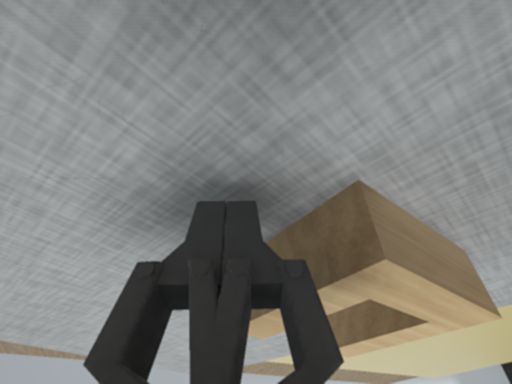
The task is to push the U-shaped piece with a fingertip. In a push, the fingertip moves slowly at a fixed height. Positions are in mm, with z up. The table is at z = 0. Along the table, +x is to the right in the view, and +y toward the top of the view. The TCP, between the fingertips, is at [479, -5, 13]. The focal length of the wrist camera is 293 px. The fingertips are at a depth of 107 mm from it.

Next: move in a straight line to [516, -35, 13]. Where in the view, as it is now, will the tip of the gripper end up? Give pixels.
[317, 258]

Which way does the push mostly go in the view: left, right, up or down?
right

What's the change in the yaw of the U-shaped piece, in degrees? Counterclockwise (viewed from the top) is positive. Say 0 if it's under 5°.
0

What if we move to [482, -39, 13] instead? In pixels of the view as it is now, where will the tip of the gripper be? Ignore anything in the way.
[241, 263]

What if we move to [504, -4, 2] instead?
[295, 193]

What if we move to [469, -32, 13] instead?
[211, 255]

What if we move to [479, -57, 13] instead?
[235, 281]

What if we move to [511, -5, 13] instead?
[317, 217]
